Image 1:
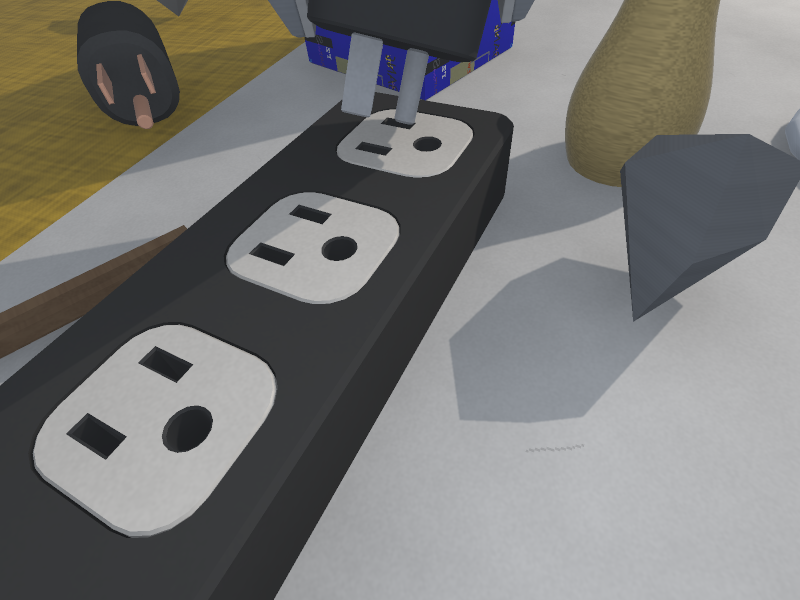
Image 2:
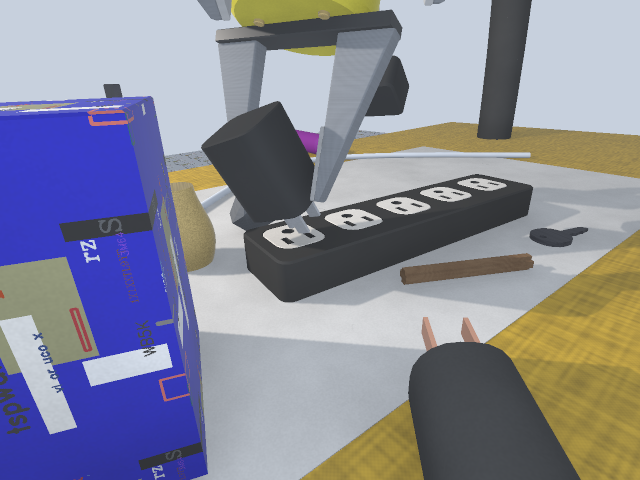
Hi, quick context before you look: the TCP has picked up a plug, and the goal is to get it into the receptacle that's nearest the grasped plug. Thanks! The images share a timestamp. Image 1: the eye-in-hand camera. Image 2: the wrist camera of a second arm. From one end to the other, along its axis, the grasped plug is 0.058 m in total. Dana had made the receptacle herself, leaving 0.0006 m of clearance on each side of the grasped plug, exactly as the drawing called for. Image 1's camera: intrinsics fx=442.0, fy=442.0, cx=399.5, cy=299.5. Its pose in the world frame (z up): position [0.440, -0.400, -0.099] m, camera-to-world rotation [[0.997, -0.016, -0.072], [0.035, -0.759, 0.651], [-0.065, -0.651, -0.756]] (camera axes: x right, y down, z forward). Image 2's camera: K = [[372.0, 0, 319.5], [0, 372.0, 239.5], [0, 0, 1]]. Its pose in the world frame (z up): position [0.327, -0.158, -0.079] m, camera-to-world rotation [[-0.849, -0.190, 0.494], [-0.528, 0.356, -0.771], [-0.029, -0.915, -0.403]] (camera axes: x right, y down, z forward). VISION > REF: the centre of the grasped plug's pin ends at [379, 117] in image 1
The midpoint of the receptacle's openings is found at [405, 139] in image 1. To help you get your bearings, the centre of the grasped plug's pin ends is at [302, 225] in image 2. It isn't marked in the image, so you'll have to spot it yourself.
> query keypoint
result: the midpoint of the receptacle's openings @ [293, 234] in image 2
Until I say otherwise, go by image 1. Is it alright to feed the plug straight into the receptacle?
Not yet. Tilt the plug's tail end 16.6° to the left and 21.5° nearer to the camera, pivoting on its tip. Roll it 27.4° clockwise, as seen from its tail end. Shift the plug 5.7 mm to the right. Then slide it straight in.
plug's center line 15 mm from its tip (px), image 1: [392, 43]
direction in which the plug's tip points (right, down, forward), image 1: [-0.21, 0.87, 0.45]
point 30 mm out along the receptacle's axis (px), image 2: [289, 178]
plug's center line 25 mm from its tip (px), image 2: [277, 185]
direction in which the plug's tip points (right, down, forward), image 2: [0.44, 0.73, 0.52]
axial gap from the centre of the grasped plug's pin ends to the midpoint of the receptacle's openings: 6.1 mm
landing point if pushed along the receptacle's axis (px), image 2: [302, 236]
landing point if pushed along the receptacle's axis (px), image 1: [381, 141]
